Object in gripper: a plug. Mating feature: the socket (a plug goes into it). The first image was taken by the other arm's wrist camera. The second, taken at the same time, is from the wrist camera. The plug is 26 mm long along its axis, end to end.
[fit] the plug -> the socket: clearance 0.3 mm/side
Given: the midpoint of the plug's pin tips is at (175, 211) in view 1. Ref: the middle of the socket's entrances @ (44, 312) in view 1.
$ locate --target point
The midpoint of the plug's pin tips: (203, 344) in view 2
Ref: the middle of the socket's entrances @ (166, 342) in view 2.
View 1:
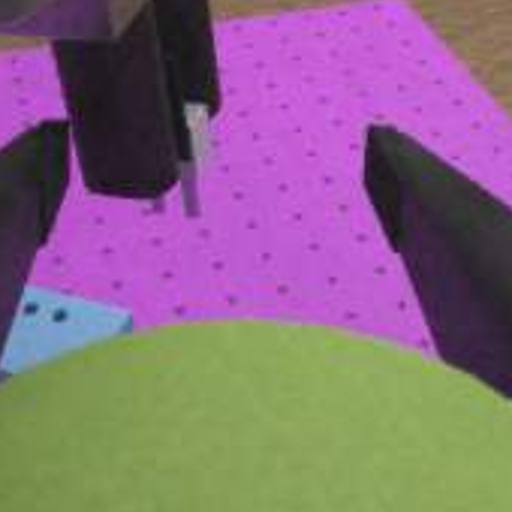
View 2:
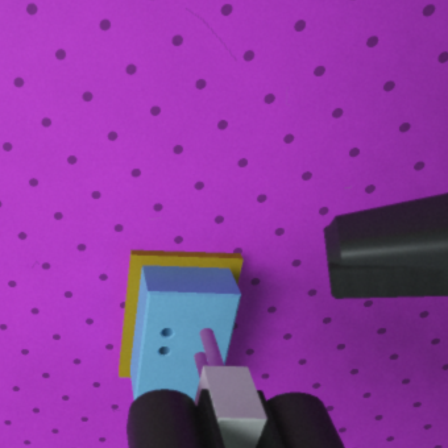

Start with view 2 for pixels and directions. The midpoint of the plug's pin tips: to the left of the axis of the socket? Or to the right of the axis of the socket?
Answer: right

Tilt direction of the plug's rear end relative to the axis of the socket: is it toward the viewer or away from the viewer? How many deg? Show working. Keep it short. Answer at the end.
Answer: Tip at (203, 344)
20 mm back along its center line: (225, 420)
If it were straight, that would be at (225, 414)
The difference has a component of 6.5 px away from the viewer
At about 3.41 px/mm, that's 6.5 / 3.41 = 1.9 mm
Its rear end leans asin(1.9 / 20) = 5° that way, so its tip points toward the viewer
Answer: away, 5°

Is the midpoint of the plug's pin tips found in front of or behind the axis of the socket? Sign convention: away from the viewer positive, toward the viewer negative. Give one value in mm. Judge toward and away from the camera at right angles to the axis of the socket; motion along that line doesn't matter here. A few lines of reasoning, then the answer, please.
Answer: View 2: tip at (203, 344), socket at (166, 342)
View 1: tip at (175, 211), socket at (44, 312)
Let g be the gap along the axis, d the offset away from view 2's camera, and s the offset to the right in view 2
s ≈ 9.6 mm
In view 2 it looks 1.9 mm out along the axis: 0.68 g + 0.73 d - 0.03 s = 1.9
In view 1 it looks 30.9 mm across the axis (right is positive): -0.97 d - 0.25 s = 30.9
Solving: g = 40.1 mm, d = -34.3 mm
Answer: -34.3
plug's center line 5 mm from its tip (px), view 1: (172, 193)
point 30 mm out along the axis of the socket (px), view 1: (29, 218)
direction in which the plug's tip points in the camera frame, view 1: [0.11, 0.79, 0.60]
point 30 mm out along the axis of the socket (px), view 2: (182, 416)
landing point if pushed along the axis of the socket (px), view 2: (174, 252)
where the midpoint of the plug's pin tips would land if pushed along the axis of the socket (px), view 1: (181, 340)

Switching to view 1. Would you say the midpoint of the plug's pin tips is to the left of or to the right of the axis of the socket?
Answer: right
